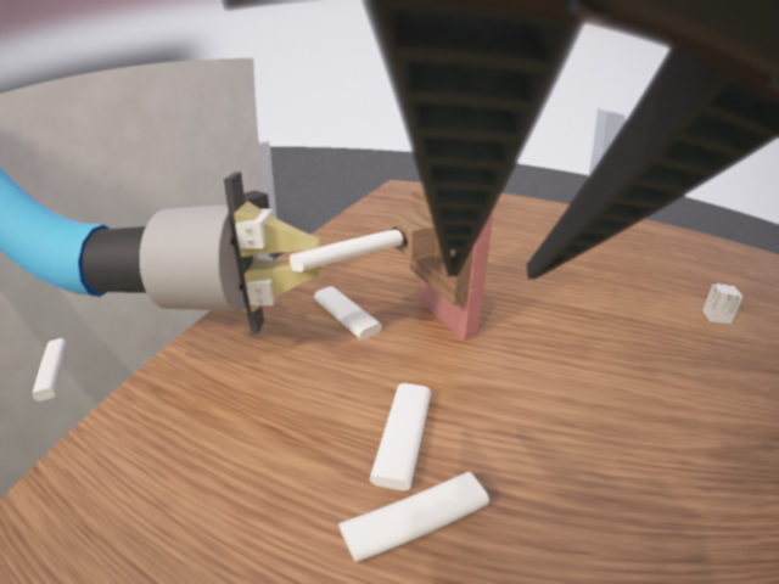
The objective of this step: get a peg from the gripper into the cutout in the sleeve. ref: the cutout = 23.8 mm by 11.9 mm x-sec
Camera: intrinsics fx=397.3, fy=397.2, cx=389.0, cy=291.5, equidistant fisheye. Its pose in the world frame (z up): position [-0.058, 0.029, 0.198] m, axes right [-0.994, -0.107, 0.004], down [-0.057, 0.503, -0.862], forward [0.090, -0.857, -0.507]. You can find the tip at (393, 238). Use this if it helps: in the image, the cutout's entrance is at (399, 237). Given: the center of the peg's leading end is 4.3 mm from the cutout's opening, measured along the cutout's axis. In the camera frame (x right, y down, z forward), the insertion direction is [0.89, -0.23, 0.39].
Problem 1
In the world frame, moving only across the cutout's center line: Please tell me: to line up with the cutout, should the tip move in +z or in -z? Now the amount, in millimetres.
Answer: +z, 1 mm
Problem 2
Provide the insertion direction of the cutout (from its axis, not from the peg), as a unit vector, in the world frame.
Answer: [-0.84, -0.55, 0.00]
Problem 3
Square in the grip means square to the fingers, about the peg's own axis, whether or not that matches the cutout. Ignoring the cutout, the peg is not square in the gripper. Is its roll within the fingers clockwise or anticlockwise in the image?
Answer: Anticlockwise
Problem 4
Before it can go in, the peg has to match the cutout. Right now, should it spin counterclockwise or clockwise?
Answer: clockwise
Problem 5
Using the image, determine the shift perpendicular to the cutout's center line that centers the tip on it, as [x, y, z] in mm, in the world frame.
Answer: [-1.3, 2.0, 0.7]
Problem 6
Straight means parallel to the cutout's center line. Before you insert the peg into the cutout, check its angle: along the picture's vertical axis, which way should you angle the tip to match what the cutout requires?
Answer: Down
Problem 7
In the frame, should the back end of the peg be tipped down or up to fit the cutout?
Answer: up
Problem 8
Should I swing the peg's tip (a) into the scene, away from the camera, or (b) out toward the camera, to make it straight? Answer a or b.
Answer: b
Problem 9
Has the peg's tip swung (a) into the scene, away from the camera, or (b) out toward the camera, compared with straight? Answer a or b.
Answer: a
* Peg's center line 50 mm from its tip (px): (332, 253)
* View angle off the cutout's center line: 64 degrees
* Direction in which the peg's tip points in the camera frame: [0.82, -0.27, 0.51]
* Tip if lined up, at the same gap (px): (394, 238)
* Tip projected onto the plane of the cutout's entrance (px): (398, 237)
